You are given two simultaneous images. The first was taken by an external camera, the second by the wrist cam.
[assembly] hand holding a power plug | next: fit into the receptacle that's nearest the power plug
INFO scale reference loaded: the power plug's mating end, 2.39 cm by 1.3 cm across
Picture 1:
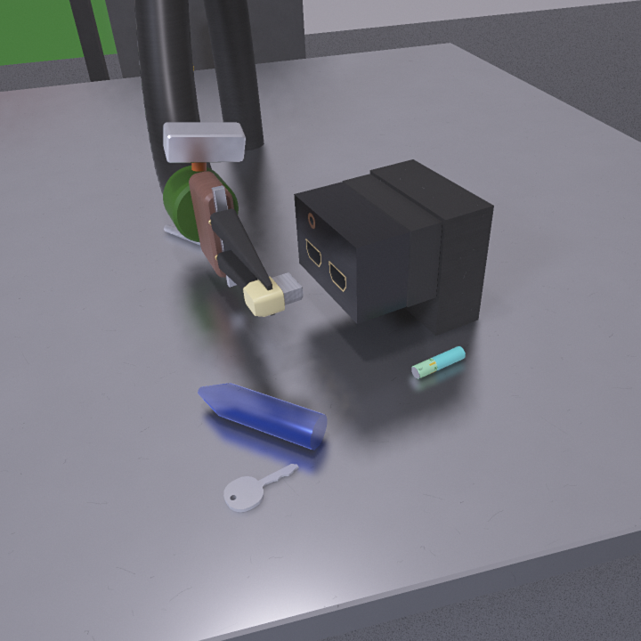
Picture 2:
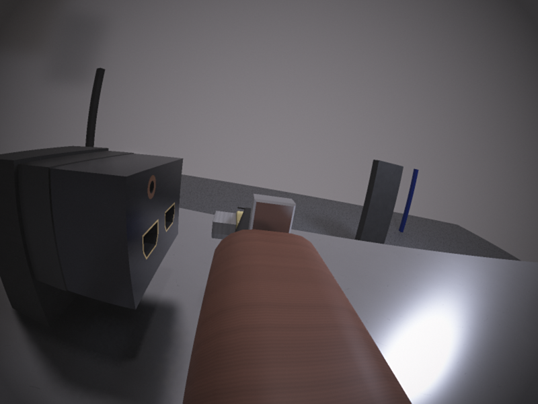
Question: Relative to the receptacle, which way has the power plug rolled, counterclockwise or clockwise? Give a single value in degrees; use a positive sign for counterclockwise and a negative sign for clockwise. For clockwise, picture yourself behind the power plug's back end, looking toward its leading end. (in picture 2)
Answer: 1
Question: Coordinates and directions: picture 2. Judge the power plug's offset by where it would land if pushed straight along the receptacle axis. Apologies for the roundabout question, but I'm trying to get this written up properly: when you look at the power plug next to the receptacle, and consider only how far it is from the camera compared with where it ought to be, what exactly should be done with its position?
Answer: Move it farther from the camera
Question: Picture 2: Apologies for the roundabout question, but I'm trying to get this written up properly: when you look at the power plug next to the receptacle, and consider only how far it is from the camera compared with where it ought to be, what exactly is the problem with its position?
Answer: It's too close to the camera
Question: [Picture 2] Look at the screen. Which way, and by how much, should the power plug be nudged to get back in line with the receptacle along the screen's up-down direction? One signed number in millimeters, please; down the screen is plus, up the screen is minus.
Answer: -1.2 mm
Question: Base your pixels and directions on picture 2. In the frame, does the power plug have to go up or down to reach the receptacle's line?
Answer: It has to go up in the frame.
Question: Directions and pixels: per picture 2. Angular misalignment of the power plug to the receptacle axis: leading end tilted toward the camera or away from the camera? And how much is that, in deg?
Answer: 0 degrees
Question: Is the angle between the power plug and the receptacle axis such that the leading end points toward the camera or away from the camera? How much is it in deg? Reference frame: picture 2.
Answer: 0 degrees
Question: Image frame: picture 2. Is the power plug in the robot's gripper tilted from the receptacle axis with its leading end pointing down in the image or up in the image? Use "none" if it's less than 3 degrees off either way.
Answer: none
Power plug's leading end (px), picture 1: [296, 286]
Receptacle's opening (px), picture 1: [337, 277]
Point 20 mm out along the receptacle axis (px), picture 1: [313, 285]
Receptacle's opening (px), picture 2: [169, 217]
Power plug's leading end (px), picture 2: [213, 224]
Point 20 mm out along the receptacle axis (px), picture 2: [196, 220]
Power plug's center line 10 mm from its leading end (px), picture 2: [227, 226]
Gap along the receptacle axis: 32.5 mm
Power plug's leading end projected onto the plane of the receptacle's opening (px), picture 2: [168, 218]
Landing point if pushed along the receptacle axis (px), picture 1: [335, 274]
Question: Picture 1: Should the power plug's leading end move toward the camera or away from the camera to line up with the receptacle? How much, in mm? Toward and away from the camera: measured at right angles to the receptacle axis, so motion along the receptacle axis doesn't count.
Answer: 3.2 mm toward
